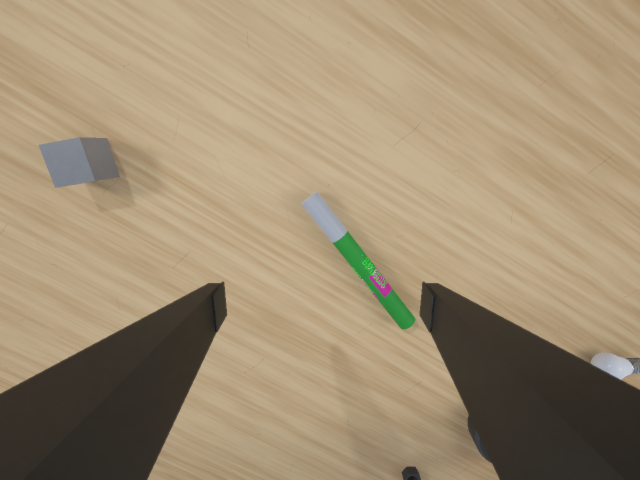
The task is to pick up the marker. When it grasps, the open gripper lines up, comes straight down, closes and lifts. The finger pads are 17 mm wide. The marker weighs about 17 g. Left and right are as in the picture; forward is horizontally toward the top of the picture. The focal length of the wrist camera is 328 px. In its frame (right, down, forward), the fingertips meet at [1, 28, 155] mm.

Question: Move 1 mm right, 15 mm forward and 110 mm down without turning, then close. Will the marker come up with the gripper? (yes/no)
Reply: no

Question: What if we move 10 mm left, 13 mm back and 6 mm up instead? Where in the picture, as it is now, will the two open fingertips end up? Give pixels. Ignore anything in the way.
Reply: [202, 329] and [399, 330]

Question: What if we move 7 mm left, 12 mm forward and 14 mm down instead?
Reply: [217, 264] and [400, 264]
